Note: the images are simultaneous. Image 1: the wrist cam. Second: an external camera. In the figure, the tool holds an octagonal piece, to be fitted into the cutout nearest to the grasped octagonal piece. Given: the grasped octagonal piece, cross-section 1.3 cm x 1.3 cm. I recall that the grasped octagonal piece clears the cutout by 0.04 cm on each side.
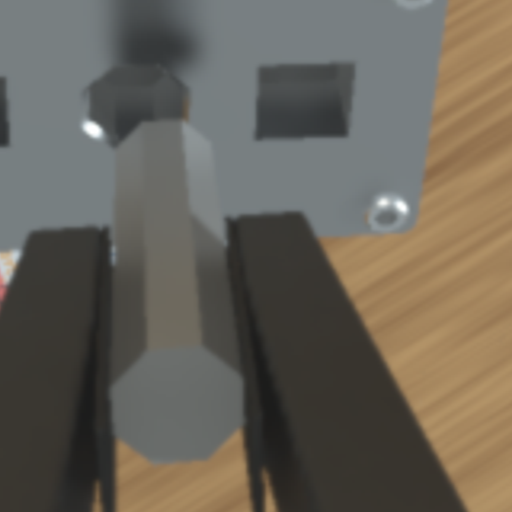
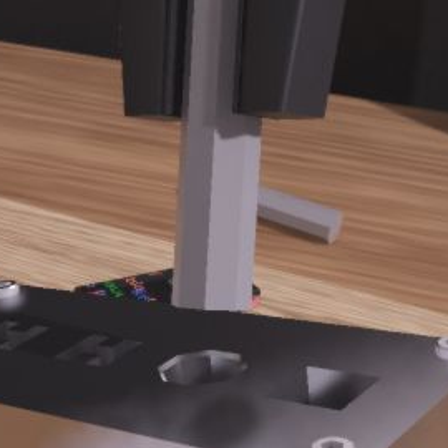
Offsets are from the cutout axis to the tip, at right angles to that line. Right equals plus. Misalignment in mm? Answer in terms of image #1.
3.5 mm
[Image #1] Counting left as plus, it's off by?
-3.5 mm
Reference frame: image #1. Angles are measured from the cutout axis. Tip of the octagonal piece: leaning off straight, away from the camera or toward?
Away
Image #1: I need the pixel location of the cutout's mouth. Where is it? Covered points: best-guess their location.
(135, 107)
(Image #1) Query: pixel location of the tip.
(164, 164)
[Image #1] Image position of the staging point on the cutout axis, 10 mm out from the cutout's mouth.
(138, 154)
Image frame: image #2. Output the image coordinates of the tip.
(210, 307)
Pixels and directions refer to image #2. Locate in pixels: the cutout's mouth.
(201, 367)
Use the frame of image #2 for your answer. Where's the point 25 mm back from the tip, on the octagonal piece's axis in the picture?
(218, 166)
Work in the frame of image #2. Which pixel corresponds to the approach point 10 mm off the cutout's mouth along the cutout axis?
(195, 316)
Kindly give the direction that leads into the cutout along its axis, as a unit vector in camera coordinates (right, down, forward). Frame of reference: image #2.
[0.18, 0.93, 0.32]
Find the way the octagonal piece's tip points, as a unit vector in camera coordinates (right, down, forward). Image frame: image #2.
[-0.04, 1.00, 0.09]
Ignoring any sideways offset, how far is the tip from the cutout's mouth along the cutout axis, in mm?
12.3 mm
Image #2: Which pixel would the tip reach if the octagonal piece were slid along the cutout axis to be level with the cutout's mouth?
(218, 370)
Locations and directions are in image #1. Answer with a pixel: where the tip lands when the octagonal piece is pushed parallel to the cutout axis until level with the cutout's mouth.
(160, 106)
